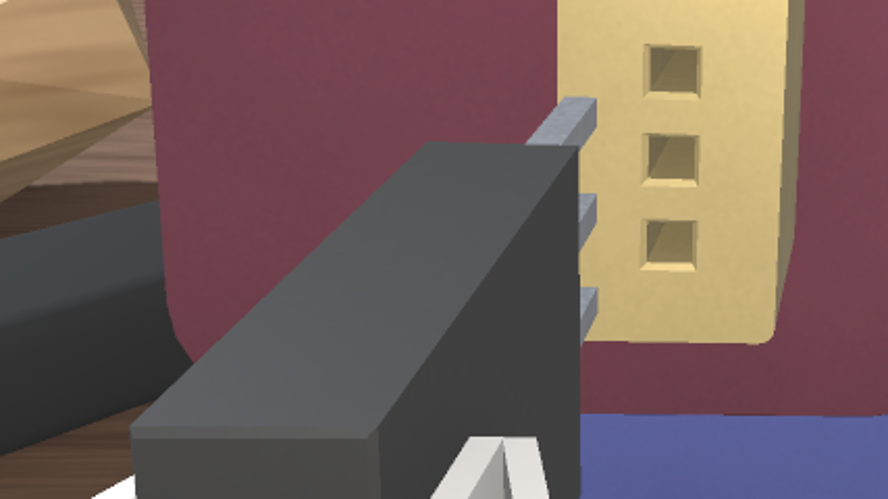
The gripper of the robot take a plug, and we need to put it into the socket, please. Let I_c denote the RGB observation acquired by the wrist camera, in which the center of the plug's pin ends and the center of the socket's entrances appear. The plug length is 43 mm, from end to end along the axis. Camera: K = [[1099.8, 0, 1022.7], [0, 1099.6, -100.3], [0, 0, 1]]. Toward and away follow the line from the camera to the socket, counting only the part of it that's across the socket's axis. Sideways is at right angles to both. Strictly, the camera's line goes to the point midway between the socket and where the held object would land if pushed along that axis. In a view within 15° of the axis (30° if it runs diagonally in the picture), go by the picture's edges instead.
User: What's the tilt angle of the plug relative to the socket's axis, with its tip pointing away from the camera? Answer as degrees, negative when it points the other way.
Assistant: 0
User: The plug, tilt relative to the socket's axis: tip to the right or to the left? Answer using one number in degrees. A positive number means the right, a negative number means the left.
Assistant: 0
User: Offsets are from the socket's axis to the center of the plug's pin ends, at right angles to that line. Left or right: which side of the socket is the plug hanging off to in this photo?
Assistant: left
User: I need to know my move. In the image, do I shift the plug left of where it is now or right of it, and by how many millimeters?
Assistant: Right of it, 4 mm
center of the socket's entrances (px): [670, 160]
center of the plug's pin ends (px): [581, 207]
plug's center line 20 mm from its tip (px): [483, 363]
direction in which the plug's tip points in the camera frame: [-0.09, -0.20, 0.98]
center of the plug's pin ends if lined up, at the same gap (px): [647, 206]
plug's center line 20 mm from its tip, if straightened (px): [483, 363]
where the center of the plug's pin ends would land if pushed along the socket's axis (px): [610, 161]
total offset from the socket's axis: 5 mm
